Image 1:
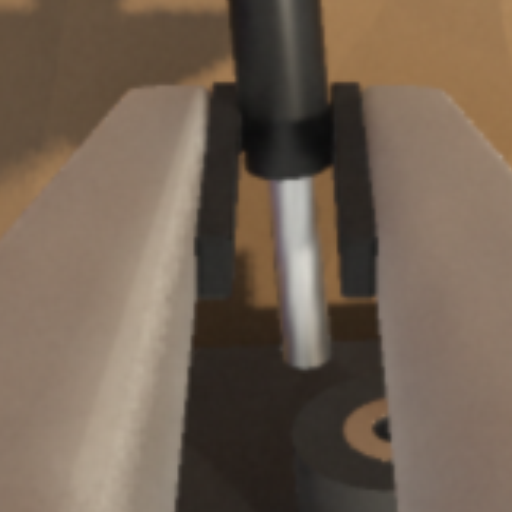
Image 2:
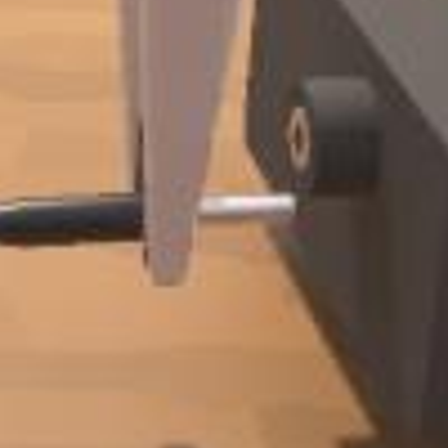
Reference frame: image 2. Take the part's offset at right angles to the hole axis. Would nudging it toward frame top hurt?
No
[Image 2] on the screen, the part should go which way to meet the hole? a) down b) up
b
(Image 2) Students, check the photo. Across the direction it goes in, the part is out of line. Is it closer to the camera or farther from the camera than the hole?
Closer
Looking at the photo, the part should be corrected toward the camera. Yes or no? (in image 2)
No
